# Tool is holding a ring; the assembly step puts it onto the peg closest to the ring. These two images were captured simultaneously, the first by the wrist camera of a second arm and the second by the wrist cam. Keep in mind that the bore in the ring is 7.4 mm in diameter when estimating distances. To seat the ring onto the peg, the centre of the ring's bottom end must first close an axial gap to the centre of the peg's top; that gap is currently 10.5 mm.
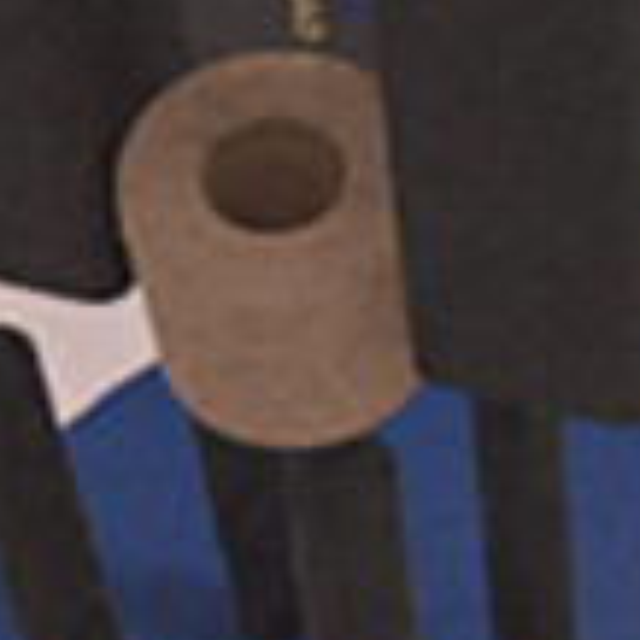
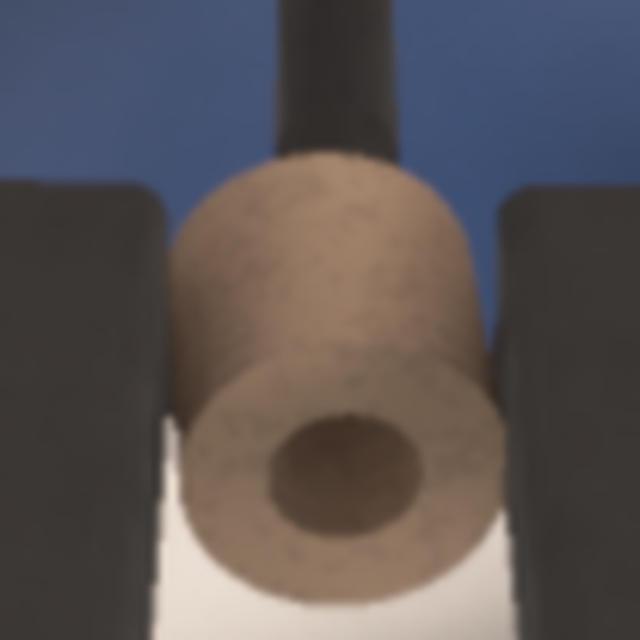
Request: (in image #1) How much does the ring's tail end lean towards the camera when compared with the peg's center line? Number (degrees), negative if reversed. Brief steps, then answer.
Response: If it were straight, the ring would be seen about 43° from end-on
It's seen about 33° from end-on
Its tail end leans 43 - 33 = 10° closer to the camera, so its leading end points farther from the camera
Answer: 10
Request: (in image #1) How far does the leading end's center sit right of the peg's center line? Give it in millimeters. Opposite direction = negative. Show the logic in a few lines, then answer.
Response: Leading end at [299, 326], peg at [336, 453]
Gap along the axis ≈ 10.5 mm
Pushed straight on, it lands at [319, 448]
Its miss has a component of 15.6 px left
Scale that way ≈ 17.33 px/mm
Offset = 15.6 / 17.33 = 0.9 mm
Answer: -0.9
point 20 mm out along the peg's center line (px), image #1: [296, 206]
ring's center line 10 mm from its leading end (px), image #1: [281, 220]
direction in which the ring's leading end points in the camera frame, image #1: [0.01, 0.52, 0.86]
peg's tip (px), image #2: [337, 176]
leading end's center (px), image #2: [317, 278]
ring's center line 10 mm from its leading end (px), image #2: [336, 417]
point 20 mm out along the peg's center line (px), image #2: [340, 385]
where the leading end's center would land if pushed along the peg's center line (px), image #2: [317, 175]
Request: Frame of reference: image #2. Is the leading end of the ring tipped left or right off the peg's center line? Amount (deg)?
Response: left, 5°
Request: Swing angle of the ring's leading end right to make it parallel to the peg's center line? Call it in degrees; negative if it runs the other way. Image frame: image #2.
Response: 5
